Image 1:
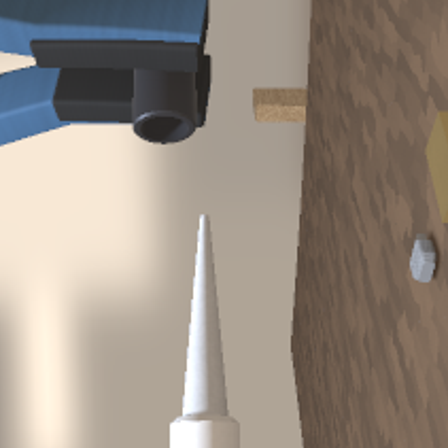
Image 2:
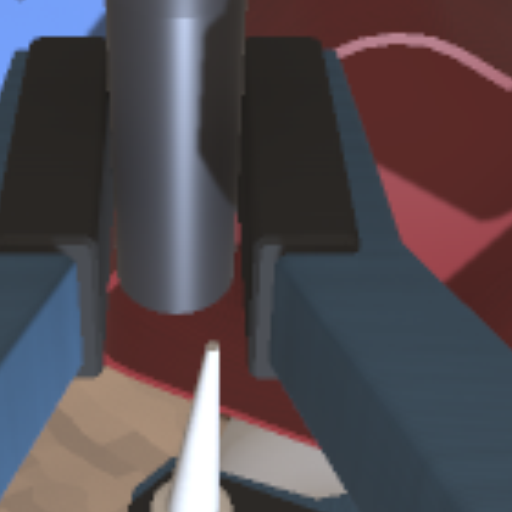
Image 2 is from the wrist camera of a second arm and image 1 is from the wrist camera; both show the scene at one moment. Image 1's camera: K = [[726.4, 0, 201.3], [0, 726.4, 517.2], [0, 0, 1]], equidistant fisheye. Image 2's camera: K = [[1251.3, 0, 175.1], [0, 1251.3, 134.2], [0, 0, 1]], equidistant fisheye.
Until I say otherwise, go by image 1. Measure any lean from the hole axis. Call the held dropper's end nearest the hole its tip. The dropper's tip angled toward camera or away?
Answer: toward
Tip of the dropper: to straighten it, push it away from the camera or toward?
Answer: Away
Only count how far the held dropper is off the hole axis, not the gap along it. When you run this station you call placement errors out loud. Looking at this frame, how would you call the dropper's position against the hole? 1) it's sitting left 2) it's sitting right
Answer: 2
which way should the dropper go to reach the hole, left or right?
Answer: left
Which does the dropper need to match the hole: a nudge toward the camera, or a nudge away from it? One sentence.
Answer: It needs a nudge away from the camera.
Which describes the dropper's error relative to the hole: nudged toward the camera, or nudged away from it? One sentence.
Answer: It's nudged toward the camera.
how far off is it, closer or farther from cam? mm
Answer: closer, 4.8 mm
